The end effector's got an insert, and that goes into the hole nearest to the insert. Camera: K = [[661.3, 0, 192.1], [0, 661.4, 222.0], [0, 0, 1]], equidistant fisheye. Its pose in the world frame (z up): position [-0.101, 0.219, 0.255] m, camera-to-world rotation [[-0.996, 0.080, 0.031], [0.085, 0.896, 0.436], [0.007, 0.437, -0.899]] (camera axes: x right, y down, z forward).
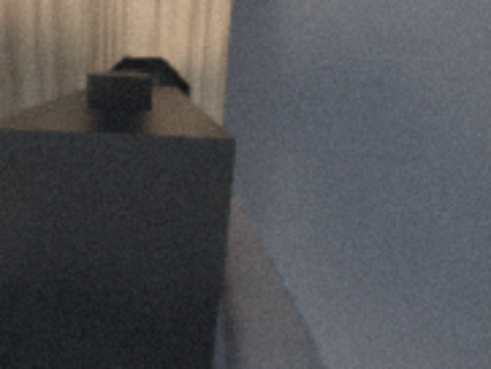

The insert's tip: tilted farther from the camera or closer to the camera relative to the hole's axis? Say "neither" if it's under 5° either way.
neither
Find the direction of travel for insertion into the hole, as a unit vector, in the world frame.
[0.00, 0.00, -1.00]
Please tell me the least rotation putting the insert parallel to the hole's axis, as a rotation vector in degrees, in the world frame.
[0, 0, 0]
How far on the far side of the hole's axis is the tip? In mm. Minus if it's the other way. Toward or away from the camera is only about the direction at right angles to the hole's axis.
-0.3
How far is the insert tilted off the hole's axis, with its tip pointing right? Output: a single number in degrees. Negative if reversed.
0
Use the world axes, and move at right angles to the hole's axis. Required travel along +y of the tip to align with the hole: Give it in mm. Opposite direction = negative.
0.3
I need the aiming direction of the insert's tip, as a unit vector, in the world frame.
[0.00, 0.00, -1.00]
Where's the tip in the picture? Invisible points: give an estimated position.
(141, 110)
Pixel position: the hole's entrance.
(142, 103)
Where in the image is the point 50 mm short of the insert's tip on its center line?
(116, 226)
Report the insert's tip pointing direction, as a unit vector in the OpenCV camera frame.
[-0.01, -0.44, 0.90]
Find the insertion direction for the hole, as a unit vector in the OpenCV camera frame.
[-0.01, -0.44, 0.90]
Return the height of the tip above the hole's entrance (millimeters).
6.0 mm
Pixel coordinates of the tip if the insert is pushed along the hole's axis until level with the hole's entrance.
(143, 101)
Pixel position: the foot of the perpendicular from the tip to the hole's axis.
(140, 111)
